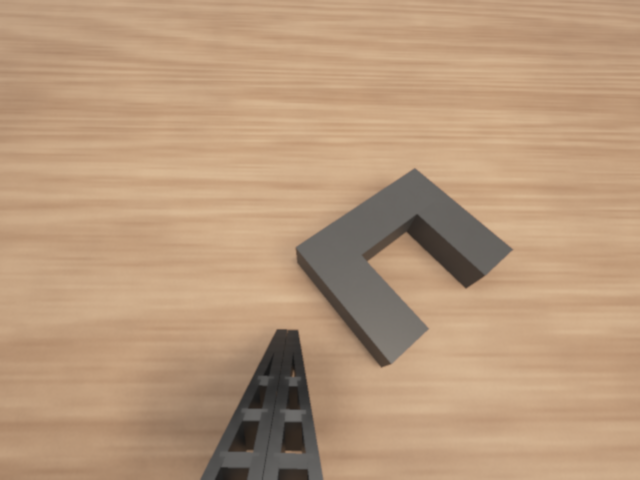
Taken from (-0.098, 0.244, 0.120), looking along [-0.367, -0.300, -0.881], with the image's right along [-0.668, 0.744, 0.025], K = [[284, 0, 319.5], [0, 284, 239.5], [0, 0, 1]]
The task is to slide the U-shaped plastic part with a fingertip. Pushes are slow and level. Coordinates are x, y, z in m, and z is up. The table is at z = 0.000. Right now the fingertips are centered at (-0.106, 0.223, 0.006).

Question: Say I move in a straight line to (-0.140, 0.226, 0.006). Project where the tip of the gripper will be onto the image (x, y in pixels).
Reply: (346, 278)

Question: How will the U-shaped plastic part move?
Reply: It slides along with almost no turn.
